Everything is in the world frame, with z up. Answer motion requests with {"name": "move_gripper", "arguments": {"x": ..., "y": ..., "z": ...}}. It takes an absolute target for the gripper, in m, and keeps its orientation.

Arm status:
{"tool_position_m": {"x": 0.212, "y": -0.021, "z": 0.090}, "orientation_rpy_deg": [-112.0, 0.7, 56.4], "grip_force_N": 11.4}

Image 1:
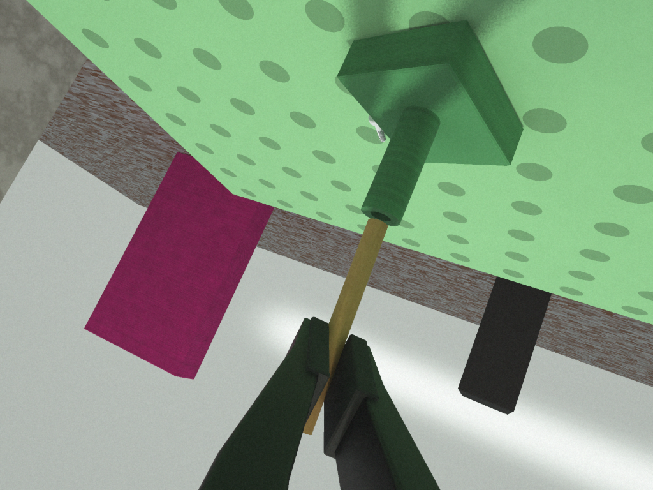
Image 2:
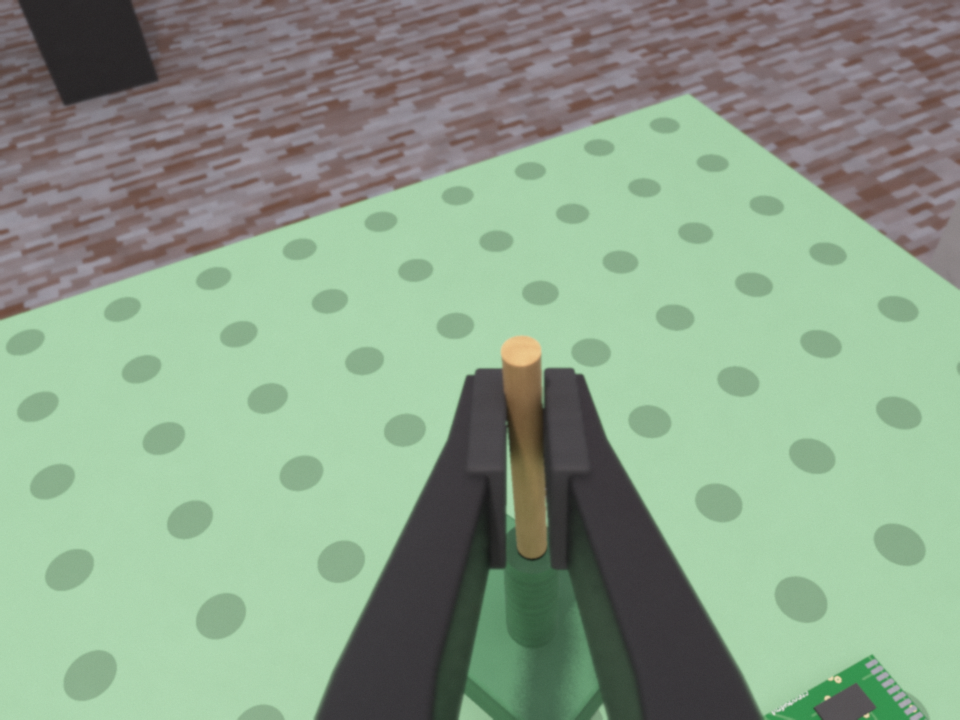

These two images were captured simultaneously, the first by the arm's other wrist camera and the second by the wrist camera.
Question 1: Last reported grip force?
11.4 N
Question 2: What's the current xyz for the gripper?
{"x": 0.212, "y": -0.021, "z": 0.090}
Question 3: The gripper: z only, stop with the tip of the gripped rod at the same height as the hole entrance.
{"name": "move_gripper", "arguments": {"x": 0.212, "y": -0.021, "z": 0.087}}
